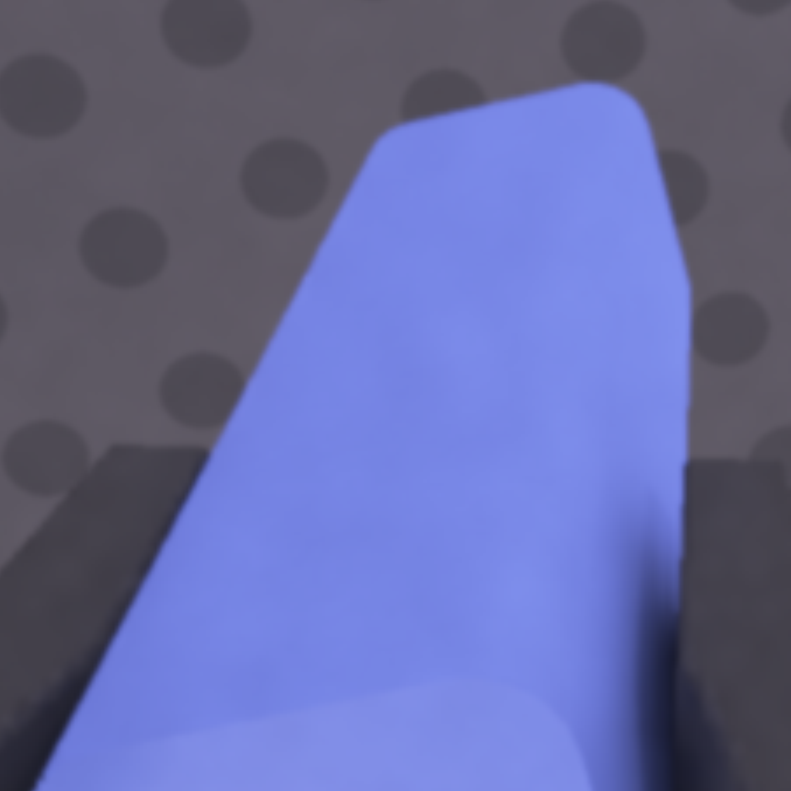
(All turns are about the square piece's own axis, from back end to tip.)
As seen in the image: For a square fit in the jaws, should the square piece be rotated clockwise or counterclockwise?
Clockwise
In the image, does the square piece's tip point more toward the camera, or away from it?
Away
